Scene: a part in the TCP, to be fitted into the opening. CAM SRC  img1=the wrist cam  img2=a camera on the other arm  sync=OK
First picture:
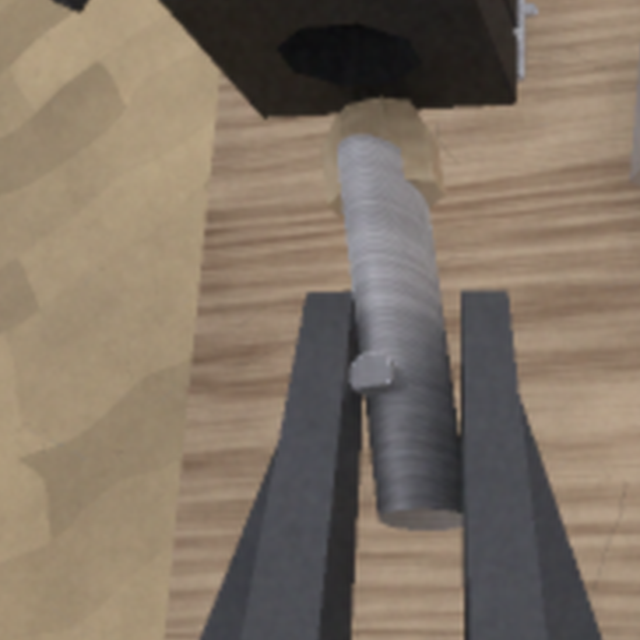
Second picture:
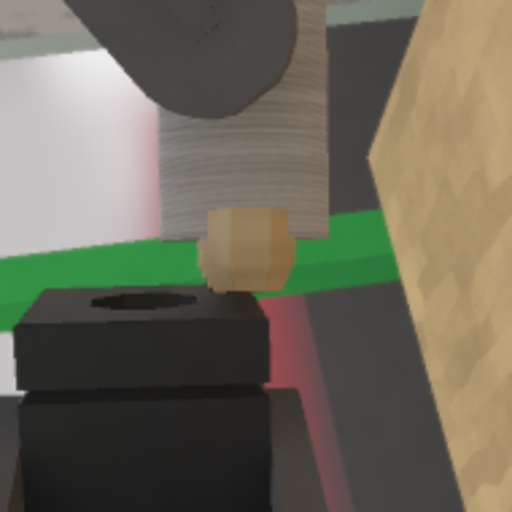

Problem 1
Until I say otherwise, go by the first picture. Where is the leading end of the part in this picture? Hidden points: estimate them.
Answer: (376, 115)
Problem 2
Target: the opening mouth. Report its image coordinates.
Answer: (349, 56)
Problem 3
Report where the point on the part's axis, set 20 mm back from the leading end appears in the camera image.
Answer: (400, 312)
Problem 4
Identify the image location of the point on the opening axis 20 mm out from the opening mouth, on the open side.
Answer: (336, 271)
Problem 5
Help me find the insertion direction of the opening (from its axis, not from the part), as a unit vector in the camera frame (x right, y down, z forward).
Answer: [0.03, -0.95, 0.30]
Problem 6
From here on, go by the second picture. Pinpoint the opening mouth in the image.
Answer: (143, 300)
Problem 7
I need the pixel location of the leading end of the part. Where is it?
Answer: (245, 291)
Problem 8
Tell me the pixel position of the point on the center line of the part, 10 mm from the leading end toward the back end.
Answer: (244, 202)
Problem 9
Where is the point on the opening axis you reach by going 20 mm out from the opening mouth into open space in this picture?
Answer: (136, 119)
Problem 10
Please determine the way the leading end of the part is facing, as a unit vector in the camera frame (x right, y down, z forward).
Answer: [0.02, 1.00, 0.06]
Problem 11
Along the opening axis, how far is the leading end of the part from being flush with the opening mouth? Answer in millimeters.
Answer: 1 mm
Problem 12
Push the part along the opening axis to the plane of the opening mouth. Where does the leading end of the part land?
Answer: (246, 298)
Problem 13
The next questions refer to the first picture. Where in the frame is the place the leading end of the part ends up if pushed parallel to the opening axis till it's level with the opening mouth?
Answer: (376, 108)
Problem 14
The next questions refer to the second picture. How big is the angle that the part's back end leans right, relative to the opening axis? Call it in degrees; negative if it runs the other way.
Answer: 0
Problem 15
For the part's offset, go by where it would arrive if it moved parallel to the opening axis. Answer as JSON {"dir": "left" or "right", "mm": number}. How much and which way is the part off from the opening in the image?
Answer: {"dir": "right", "mm": 12}
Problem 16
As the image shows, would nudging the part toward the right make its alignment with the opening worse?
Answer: Yes
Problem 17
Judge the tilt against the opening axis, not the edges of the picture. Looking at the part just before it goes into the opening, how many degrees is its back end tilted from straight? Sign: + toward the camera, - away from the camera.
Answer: -9°
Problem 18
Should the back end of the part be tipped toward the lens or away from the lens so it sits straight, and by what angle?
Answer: Toward the lens, 9°
